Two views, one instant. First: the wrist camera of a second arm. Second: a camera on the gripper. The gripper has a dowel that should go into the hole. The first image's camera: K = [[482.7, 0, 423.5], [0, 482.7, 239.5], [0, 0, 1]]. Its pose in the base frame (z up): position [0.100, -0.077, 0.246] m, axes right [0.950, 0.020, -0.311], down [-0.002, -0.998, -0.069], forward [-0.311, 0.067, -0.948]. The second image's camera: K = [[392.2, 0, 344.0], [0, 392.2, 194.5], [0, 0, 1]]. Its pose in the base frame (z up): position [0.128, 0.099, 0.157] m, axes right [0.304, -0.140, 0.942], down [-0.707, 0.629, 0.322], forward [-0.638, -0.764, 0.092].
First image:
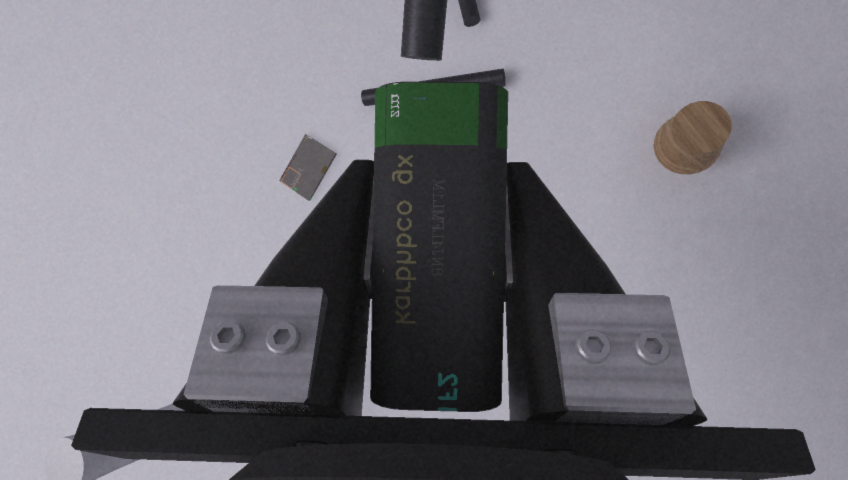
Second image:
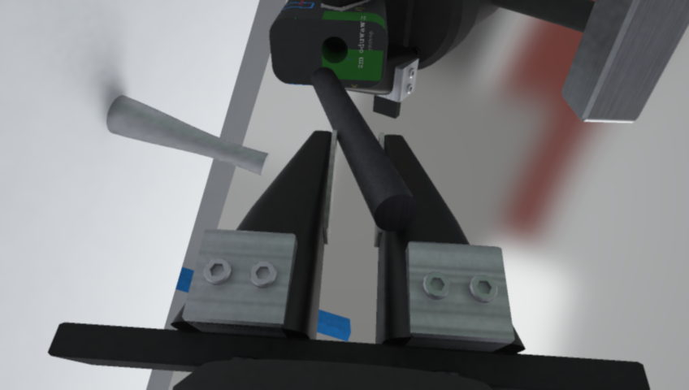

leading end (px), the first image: (421, 58)
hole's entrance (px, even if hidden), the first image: (449, 109)
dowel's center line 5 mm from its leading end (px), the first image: (423, 33)
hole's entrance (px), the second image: (334, 50)
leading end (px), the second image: (324, 79)
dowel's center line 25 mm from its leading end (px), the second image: (338, 107)
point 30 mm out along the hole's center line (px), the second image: (326, 84)
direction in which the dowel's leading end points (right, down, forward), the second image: [-0.22, -0.56, 0.80]
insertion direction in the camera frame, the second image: [0.06, -0.63, 0.77]
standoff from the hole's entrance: 11.7 mm
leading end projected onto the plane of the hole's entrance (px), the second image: (327, 67)
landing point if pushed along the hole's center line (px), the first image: (420, 112)
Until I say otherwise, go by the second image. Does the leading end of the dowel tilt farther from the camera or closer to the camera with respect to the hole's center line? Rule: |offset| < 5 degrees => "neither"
farther
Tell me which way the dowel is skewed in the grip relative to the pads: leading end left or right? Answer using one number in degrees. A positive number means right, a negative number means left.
-16
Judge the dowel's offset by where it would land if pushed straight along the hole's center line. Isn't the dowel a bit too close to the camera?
No
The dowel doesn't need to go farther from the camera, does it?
No, it doesn't.
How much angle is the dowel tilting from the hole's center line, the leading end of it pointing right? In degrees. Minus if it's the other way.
-14
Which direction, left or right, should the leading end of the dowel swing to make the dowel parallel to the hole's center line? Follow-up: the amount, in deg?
14 degrees right
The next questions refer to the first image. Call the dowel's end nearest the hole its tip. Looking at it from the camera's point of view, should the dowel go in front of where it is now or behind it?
front
